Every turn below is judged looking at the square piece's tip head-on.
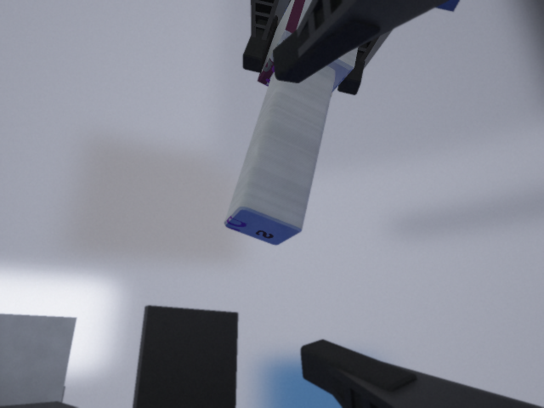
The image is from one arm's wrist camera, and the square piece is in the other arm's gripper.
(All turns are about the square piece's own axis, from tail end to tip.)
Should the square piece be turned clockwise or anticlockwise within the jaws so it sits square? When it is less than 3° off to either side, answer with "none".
Anticlockwise
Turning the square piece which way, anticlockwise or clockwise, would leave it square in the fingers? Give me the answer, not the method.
Anticlockwise
